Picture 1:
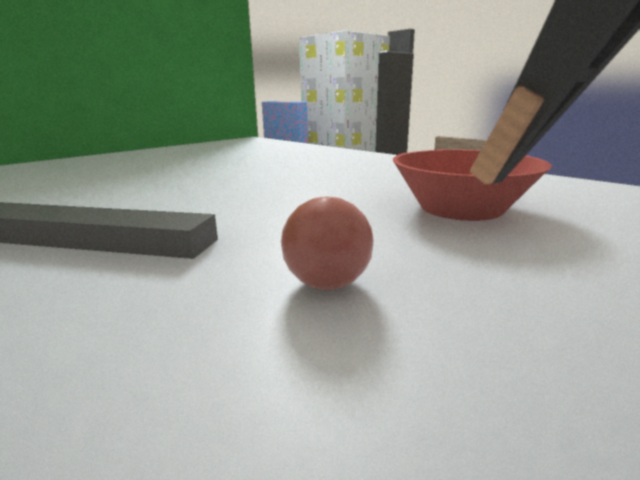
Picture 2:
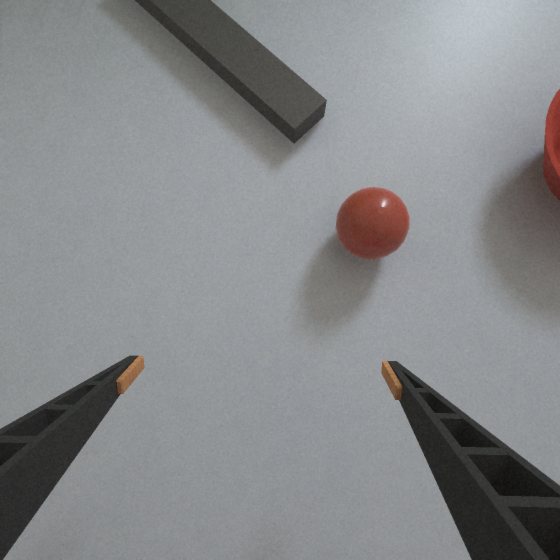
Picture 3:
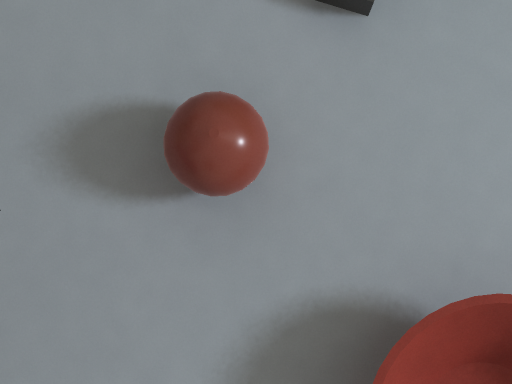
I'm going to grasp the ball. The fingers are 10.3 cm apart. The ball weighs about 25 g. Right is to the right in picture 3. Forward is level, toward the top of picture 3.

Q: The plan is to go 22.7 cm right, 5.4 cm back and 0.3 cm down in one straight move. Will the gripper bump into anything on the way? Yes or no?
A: No
